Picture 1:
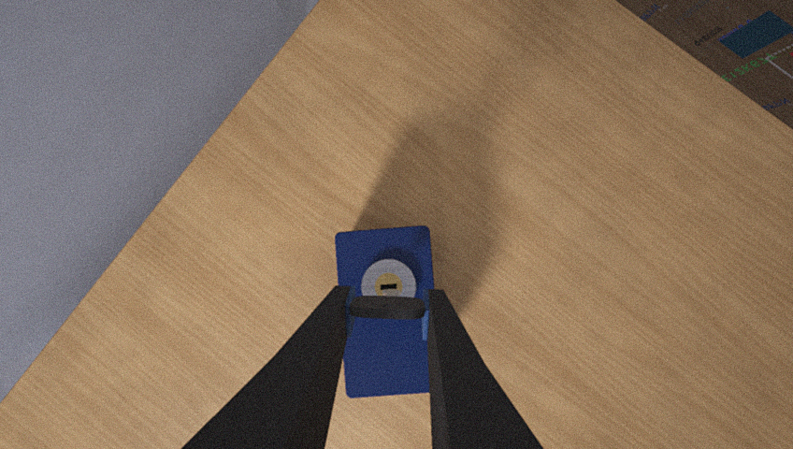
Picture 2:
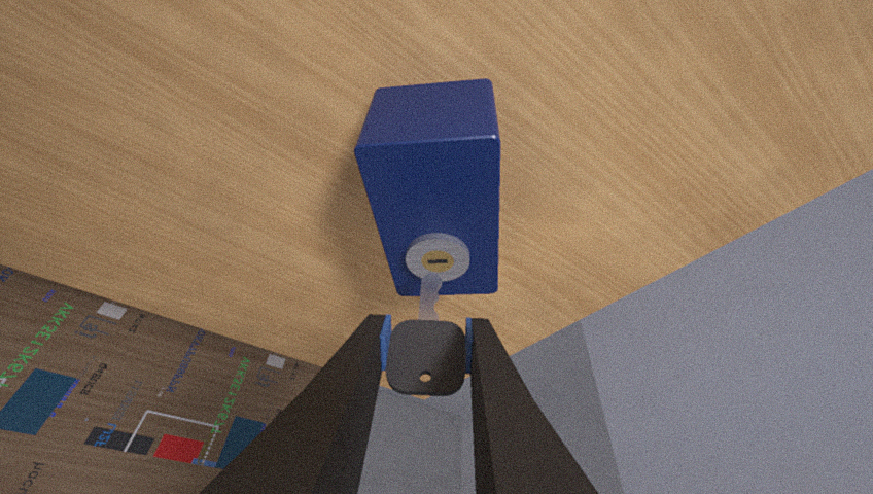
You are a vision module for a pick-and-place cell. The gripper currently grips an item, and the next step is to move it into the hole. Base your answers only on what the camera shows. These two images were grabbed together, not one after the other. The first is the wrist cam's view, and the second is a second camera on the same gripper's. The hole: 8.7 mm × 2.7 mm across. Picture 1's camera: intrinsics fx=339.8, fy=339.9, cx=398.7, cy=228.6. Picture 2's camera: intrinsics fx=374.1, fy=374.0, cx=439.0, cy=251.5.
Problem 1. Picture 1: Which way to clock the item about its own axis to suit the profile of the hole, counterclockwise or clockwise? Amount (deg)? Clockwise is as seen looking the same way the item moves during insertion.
counterclockwise, 6 deg

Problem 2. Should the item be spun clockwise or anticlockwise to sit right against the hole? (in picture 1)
anticlockwise

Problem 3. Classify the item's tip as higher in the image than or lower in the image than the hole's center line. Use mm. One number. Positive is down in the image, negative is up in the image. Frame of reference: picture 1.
+1.2

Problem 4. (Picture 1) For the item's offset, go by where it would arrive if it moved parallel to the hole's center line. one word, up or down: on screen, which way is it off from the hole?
down

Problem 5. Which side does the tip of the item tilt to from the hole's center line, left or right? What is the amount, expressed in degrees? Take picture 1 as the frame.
0 deg

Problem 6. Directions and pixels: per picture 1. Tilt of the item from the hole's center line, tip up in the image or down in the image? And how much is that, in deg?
0 deg
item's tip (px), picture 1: (391, 291)
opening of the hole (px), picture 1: (388, 286)
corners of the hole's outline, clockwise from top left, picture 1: (379, 284), (396, 283), (397, 288), (380, 290)
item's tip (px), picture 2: (432, 274)
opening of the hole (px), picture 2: (437, 261)
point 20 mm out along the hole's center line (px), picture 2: (435, 299)
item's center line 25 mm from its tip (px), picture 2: (428, 326)
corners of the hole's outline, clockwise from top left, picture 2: (427, 259), (447, 259), (447, 263), (428, 263)
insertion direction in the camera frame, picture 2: [0.04, -0.73, 0.68]
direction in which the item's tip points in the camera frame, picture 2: [0.04, -0.73, 0.68]
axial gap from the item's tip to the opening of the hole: 8.5 mm
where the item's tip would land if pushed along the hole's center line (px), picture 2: (433, 259)
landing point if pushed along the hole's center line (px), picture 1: (392, 289)
